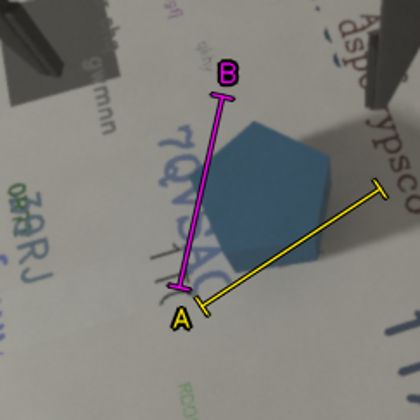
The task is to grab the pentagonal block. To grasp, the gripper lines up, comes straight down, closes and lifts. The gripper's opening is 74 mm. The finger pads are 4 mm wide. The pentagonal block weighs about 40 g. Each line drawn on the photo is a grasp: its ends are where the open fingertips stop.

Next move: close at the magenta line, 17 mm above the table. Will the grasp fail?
Yes
